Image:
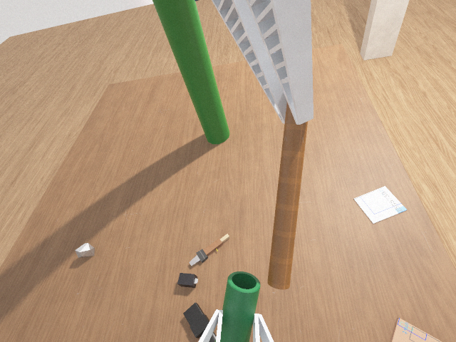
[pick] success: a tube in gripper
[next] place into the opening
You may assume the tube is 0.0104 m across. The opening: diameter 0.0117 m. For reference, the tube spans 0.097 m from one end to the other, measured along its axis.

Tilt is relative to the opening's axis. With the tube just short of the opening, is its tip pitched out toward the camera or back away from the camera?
Out toward the camera
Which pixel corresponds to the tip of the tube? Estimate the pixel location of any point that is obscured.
[278, 284]
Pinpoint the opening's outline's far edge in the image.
[246, 274]
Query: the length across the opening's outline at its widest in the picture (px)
25
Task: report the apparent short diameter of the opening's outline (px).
15
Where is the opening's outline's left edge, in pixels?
[232, 277]
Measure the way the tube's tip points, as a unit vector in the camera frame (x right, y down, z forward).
[-0.10, 0.99, 0.02]
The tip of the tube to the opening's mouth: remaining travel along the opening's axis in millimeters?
1.1 mm
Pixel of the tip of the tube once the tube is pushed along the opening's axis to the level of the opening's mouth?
[278, 286]
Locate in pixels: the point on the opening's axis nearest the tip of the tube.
[244, 278]
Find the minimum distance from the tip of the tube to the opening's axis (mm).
16.1
